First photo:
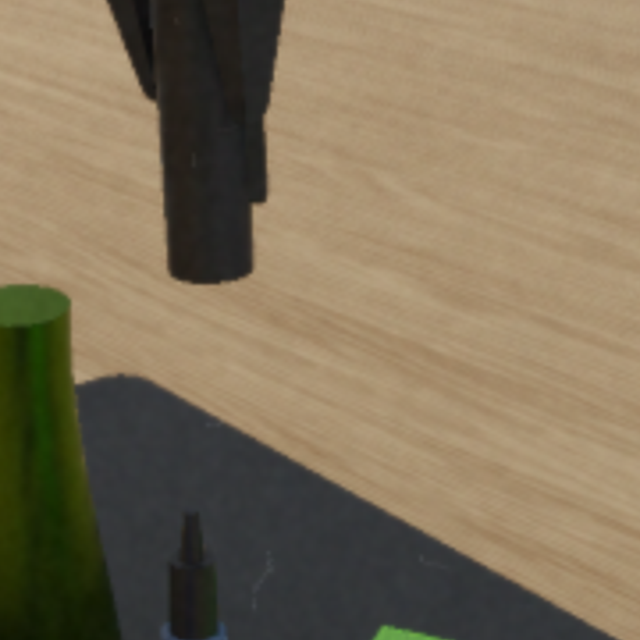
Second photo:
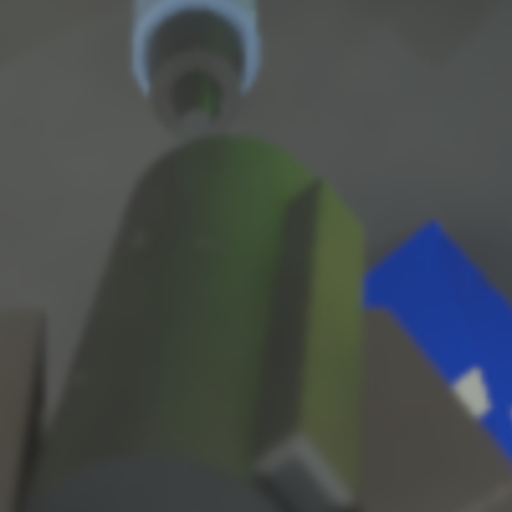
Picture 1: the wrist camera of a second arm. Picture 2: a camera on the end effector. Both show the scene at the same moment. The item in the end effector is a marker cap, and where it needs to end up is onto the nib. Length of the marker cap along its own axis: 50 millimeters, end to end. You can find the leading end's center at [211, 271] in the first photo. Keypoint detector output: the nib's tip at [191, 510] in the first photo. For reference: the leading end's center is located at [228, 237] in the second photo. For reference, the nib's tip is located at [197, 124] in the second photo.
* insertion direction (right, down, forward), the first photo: [0.00, 0.90, 0.44]
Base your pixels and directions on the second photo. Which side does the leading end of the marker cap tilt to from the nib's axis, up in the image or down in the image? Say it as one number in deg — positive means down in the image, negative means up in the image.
1.2
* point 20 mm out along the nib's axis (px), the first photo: [188, 388]
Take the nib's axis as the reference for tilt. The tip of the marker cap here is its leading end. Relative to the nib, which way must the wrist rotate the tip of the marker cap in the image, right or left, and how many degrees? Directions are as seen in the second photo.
Left, 4.2 degrees
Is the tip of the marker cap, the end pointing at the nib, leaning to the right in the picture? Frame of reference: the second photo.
Yes
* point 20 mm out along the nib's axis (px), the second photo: [199, 207]
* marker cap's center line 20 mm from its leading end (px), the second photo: [206, 349]
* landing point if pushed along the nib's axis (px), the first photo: [215, 505]
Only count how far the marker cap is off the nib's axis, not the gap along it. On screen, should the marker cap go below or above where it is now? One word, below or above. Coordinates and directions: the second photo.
below
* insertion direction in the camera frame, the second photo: [-0.01, -0.35, 0.94]
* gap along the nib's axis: 37.5 mm
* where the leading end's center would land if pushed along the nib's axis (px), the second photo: [219, 76]
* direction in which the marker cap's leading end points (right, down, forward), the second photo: [0.07, -0.33, 0.94]
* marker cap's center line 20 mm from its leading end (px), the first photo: [203, 132]
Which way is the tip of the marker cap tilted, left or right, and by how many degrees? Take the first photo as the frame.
Right, 2.2 degrees
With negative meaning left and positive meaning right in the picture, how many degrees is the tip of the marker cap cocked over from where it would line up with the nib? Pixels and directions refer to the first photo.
2.2°
